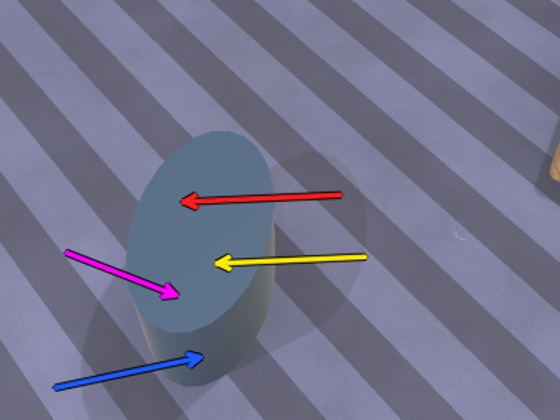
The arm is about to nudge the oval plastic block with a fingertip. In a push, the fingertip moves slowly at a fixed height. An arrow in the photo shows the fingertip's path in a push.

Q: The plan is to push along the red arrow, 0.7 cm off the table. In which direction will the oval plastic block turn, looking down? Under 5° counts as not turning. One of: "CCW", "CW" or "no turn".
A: CCW
